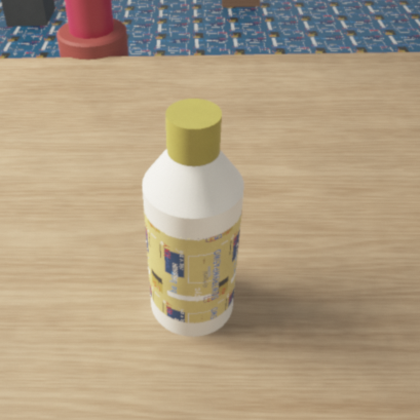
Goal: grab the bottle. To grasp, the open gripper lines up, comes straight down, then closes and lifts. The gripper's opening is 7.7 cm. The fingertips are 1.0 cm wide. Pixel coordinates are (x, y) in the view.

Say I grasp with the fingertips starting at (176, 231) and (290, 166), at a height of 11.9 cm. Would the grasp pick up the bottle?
No
